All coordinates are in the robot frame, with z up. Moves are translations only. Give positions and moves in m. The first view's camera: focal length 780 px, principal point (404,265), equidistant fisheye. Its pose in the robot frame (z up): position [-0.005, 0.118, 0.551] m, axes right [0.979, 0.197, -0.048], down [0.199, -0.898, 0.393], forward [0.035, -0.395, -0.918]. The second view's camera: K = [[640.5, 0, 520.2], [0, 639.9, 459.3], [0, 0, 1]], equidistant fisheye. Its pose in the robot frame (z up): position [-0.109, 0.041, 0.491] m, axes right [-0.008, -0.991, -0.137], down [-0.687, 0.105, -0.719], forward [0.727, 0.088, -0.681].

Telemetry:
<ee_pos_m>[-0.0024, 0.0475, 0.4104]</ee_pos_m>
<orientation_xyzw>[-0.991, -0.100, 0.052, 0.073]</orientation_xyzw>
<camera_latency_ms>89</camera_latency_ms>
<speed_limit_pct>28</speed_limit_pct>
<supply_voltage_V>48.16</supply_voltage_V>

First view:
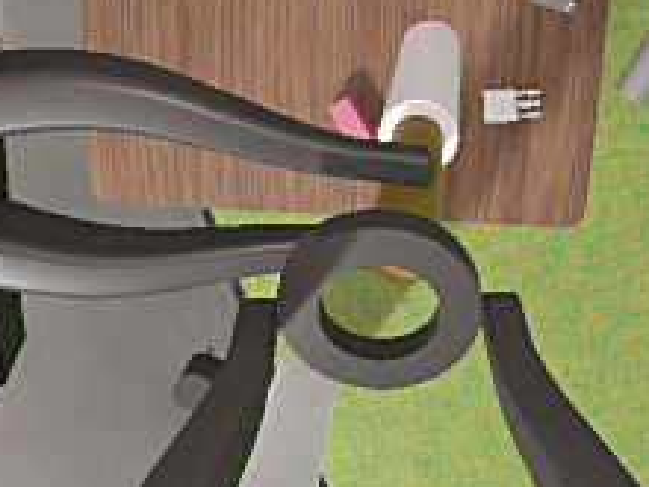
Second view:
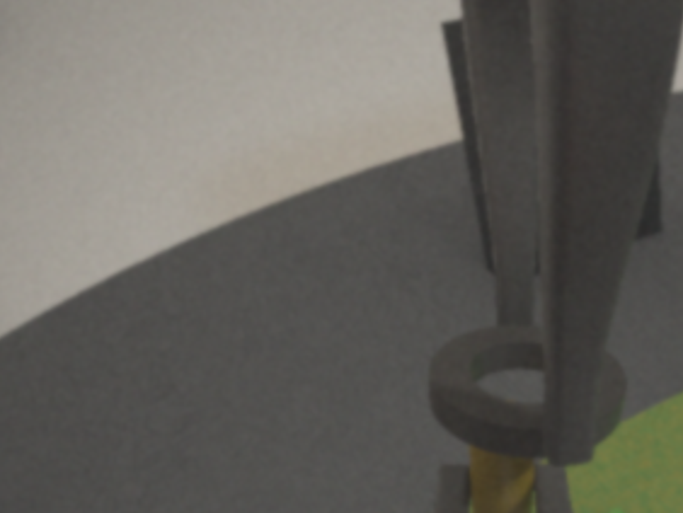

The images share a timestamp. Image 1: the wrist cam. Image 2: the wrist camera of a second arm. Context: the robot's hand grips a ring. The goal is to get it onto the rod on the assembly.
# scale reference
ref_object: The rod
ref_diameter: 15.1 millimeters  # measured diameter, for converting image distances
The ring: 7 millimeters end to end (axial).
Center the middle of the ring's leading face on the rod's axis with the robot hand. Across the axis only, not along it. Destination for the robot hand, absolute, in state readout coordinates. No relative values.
[0.0003, 0.0526, 0.4112]
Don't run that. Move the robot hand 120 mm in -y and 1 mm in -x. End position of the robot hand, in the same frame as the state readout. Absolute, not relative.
[-0.0034, -0.0725, 0.4104]
